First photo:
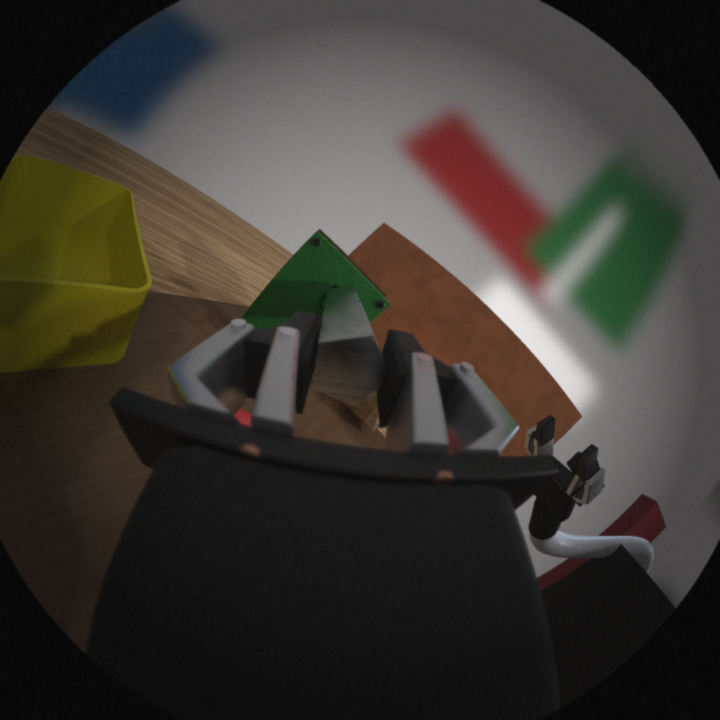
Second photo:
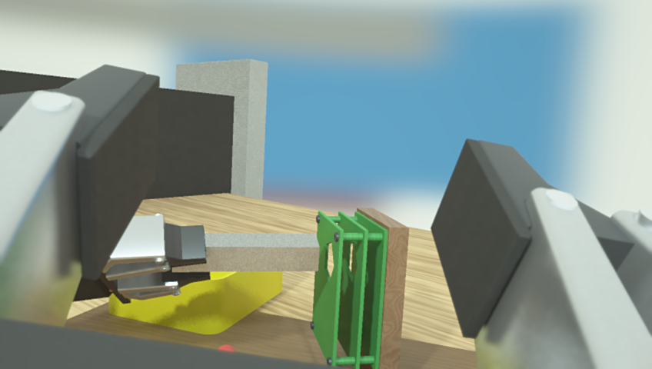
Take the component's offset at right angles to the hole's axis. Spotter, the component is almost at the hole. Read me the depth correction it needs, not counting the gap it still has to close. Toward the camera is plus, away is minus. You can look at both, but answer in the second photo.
-1.3 mm
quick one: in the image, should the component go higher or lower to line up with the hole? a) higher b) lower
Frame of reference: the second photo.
b
